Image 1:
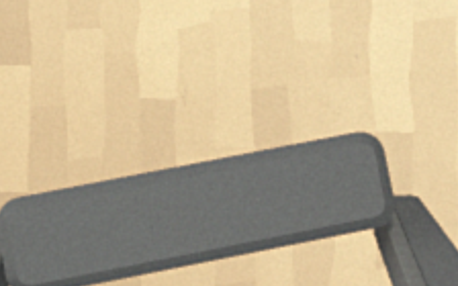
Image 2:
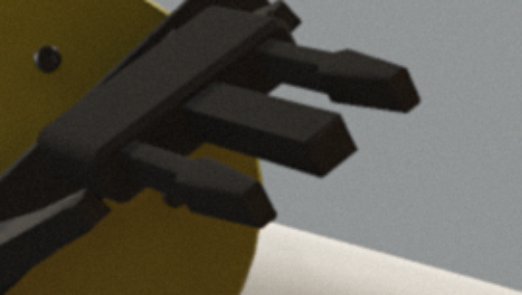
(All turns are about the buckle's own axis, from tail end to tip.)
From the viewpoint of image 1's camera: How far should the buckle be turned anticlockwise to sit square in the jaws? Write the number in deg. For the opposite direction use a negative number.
-8

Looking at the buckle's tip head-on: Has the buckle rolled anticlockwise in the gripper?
no
